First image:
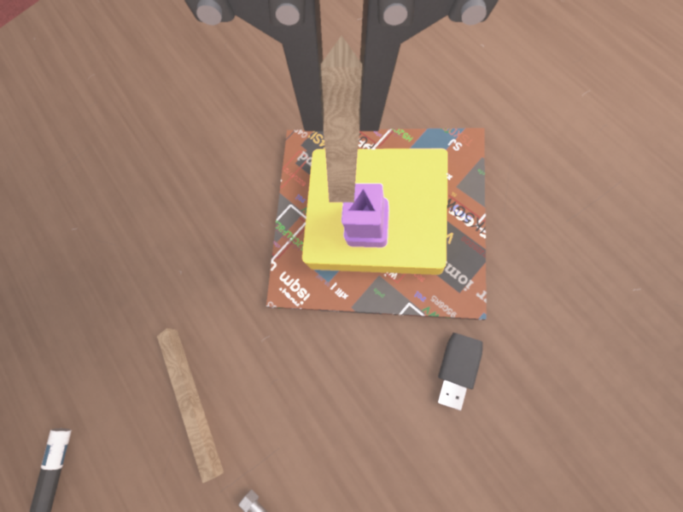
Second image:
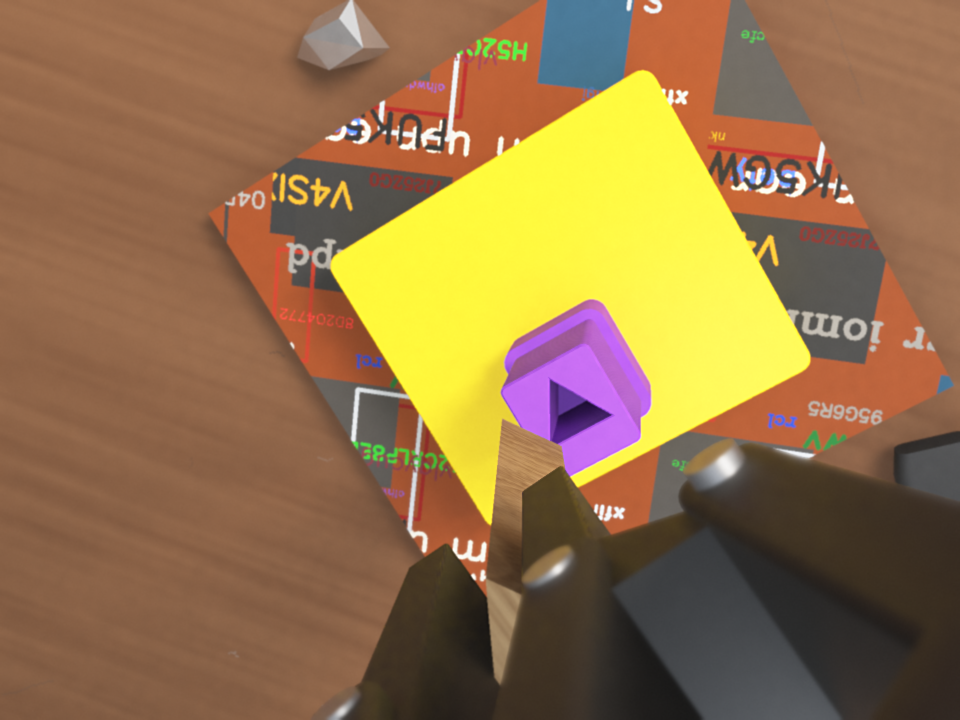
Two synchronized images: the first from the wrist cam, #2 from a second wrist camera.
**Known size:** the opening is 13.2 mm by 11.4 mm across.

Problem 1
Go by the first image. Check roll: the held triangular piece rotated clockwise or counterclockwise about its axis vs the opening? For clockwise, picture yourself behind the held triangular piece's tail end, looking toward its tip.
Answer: counterclockwise
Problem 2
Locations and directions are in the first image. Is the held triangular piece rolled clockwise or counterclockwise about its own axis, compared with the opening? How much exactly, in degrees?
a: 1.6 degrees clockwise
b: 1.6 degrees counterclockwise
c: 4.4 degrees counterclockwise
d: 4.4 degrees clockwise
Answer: c
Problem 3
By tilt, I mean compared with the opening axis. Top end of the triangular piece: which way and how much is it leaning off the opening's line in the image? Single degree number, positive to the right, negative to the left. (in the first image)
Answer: 8.3°
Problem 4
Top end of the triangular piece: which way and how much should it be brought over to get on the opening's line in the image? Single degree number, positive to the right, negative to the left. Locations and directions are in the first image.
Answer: -8.3°
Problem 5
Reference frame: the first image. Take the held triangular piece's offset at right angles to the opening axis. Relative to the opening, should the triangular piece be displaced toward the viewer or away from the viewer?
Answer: Toward the viewer
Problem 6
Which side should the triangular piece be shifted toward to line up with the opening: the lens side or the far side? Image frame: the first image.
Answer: the lens side
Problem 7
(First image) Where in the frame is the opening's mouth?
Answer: [362, 203]
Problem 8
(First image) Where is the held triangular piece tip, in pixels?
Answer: [341, 195]
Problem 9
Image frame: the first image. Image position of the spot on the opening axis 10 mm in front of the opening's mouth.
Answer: [359, 195]
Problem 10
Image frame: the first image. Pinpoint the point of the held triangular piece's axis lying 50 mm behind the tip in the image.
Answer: [341, 135]
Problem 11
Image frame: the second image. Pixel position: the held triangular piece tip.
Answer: [523, 449]
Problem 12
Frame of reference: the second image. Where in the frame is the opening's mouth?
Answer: [570, 414]
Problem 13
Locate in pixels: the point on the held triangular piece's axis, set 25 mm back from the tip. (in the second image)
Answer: [523, 483]
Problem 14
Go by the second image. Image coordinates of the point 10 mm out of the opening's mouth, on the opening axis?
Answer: [566, 430]
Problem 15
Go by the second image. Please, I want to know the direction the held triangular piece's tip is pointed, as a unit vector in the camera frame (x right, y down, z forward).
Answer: [0.04, -0.14, 0.99]
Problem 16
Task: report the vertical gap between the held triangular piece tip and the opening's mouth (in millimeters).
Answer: 8.2 mm
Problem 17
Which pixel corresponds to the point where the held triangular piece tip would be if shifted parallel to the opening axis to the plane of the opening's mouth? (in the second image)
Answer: [528, 435]
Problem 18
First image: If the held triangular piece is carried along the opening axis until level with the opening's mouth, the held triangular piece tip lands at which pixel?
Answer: [343, 202]
